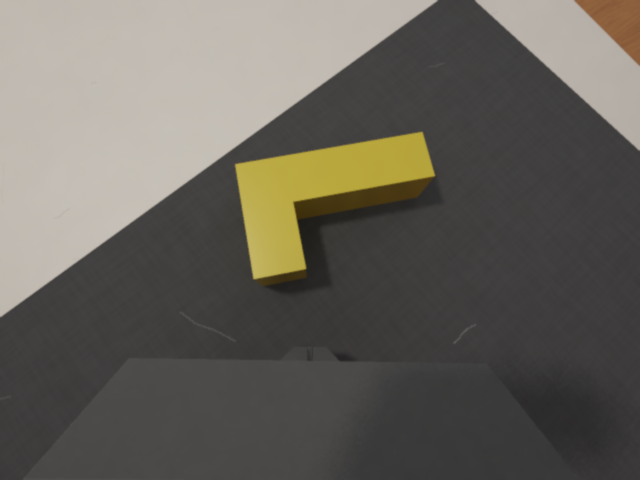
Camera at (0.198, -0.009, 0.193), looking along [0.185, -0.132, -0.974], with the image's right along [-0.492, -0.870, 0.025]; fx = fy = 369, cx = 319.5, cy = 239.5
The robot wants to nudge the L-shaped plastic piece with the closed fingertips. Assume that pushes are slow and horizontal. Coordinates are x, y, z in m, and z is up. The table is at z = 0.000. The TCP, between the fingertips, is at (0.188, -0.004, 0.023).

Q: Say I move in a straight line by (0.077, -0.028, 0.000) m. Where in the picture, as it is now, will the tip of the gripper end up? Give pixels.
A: (284, 179)

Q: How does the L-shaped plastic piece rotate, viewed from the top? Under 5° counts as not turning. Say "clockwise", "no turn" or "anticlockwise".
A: clockwise
